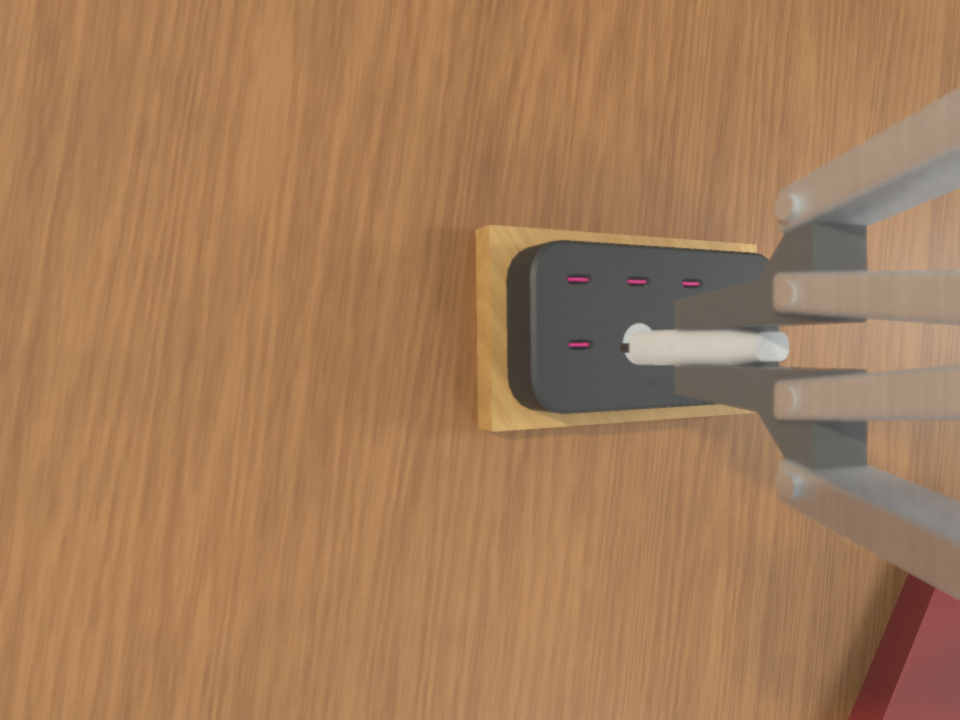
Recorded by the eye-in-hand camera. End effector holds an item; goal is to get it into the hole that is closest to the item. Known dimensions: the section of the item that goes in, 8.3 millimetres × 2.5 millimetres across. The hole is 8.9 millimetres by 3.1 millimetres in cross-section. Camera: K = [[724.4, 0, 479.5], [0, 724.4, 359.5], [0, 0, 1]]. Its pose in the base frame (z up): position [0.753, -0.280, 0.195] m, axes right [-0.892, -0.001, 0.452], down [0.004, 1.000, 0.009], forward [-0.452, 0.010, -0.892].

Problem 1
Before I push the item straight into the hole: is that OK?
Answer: Not yet. Swing the item's rear end 2° away from the camera, pivoting on its leading end. Move the item 1.1 mm up in the image. Then guide it straight in.
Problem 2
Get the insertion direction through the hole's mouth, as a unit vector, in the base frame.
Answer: [0.00, 0.00, -1.00]
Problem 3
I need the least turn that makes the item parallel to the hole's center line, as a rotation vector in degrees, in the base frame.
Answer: [0, -2, 0]
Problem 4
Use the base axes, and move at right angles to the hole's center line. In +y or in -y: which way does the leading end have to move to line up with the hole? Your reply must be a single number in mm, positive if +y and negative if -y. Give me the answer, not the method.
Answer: -1.1
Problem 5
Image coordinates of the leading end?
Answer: [632, 347]
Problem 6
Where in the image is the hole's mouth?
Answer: [580, 344]
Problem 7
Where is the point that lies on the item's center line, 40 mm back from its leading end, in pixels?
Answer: [749, 346]
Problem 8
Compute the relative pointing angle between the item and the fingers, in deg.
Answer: 5°
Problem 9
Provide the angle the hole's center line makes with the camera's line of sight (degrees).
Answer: 35°
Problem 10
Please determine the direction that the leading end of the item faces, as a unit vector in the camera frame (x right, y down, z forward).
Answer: [-0.41, -0.01, 0.91]
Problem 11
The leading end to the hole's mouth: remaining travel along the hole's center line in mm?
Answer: 23.1 mm
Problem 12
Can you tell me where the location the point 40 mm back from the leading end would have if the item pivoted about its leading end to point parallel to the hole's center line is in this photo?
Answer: [755, 346]
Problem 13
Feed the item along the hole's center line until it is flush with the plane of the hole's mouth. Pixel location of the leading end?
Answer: [580, 348]
